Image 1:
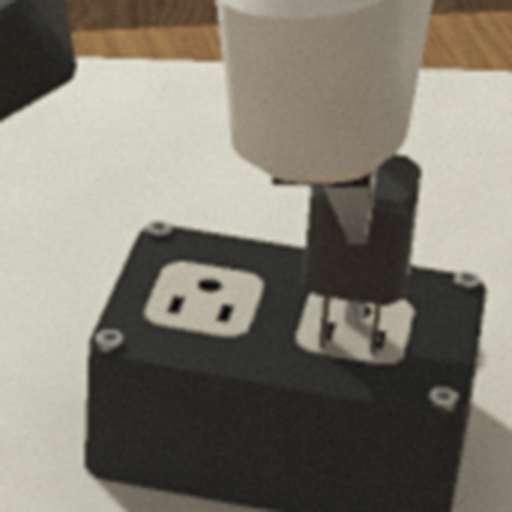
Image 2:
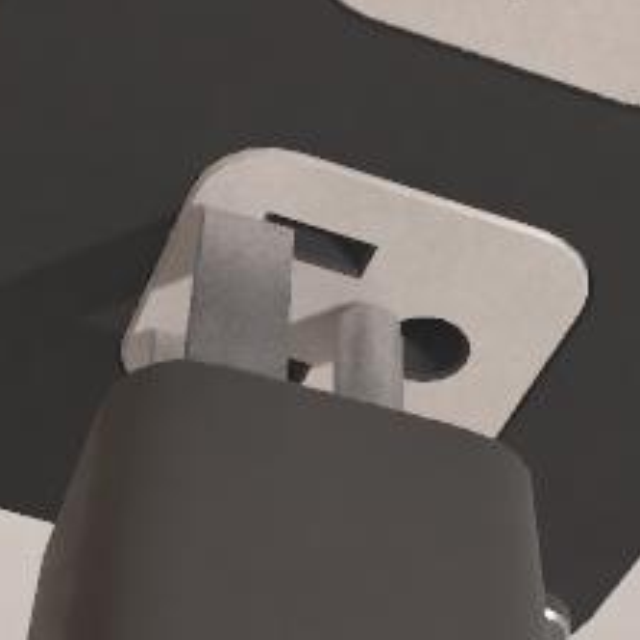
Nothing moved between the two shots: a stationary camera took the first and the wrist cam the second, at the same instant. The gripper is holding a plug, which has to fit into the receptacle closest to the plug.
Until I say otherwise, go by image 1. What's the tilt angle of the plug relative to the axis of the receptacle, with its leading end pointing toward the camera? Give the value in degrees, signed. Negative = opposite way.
0

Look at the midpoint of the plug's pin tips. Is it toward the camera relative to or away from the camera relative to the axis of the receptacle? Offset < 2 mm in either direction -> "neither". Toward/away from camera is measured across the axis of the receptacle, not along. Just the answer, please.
Toward

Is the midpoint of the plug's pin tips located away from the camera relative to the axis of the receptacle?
No

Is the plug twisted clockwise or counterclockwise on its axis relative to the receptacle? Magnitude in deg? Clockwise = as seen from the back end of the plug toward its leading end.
Counterclockwise, 3°

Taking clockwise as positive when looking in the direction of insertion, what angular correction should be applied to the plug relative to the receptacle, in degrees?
3°

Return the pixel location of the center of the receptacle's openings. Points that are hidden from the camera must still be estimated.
(356, 323)

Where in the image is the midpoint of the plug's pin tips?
(350, 333)

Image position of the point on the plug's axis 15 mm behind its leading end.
(355, 283)

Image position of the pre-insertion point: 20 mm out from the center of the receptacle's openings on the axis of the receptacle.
(363, 257)

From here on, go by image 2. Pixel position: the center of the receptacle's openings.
(349, 327)

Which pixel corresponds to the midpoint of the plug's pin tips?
(289, 302)

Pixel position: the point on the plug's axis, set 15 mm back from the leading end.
(281, 476)

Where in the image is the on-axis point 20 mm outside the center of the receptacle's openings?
(347, 569)

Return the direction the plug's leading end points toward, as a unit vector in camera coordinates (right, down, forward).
[0.05, -0.53, 0.84]

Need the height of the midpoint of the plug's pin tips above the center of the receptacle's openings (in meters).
0.0002 m

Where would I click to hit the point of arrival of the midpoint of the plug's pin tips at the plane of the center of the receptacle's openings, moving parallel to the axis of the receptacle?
(289, 301)

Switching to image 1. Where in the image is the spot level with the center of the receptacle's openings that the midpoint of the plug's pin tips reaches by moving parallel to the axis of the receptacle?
(350, 334)

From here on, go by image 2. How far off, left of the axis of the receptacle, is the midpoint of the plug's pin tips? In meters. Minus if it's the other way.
0.0043

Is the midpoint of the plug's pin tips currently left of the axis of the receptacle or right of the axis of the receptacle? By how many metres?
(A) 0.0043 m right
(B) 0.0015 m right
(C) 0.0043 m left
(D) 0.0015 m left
C
